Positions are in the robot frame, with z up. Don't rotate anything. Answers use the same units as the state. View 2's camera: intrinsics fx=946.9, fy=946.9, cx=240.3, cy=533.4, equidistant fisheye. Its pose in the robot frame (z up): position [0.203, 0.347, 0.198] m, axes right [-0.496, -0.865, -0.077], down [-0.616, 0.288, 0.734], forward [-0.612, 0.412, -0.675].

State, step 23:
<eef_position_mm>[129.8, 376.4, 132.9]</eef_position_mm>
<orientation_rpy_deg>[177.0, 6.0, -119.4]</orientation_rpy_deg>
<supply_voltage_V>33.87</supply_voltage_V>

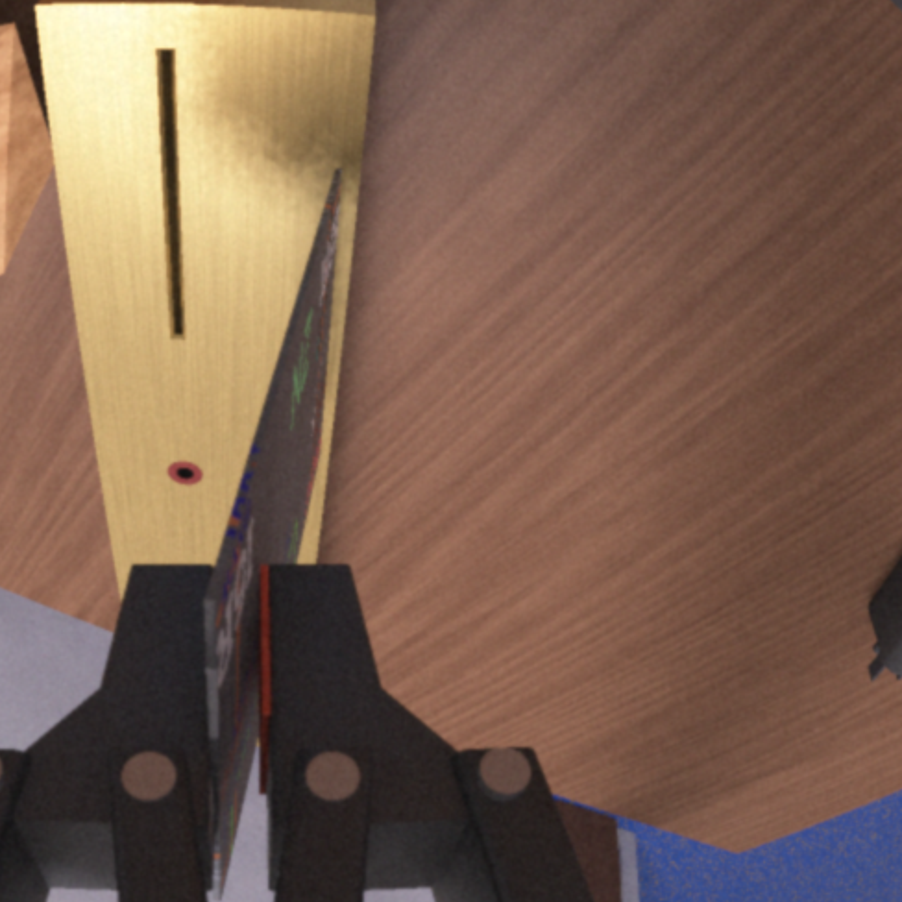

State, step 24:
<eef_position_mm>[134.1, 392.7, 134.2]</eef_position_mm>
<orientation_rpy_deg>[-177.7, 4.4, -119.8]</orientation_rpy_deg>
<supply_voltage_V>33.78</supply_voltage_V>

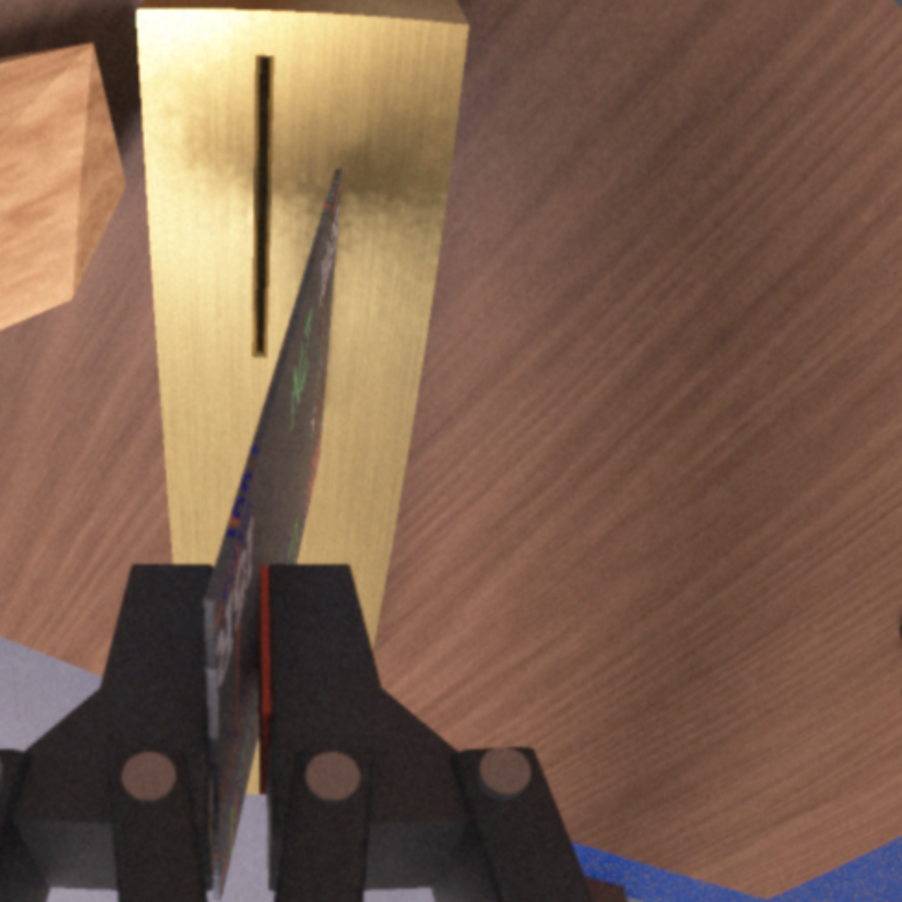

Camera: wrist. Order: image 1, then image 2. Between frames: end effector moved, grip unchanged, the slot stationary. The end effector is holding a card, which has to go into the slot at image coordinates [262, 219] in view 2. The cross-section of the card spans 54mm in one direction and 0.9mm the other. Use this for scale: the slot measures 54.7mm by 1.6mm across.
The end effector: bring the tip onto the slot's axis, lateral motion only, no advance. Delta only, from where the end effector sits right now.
[17.7, 2.9, 0.0]
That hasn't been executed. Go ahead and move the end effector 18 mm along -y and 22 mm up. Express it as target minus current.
[0.0, -18.0, 22.0]
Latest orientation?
[-177.7, 4.4, -119.8]
